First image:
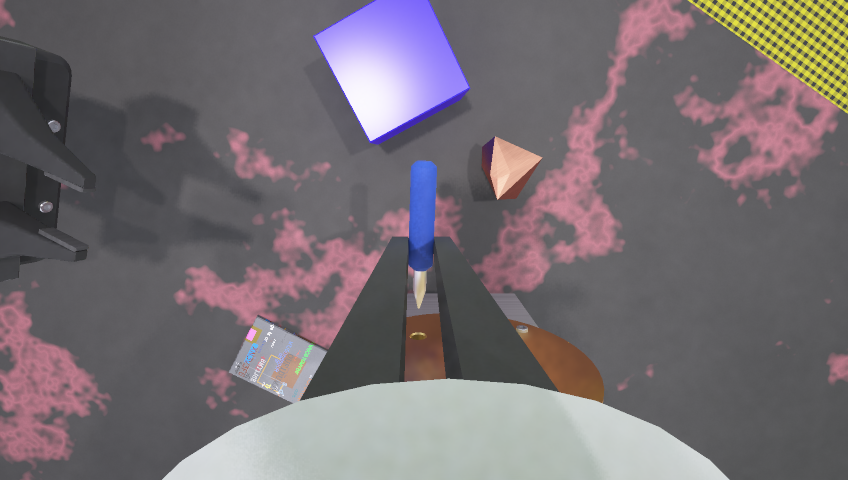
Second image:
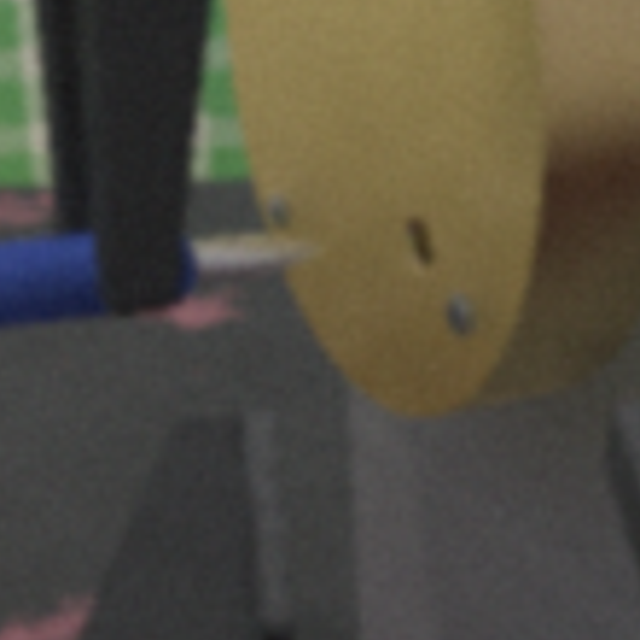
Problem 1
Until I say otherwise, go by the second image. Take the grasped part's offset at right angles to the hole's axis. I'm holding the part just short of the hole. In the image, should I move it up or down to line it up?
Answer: down
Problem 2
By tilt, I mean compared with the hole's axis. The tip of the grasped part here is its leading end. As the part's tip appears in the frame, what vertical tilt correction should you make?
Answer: Tip tilted up
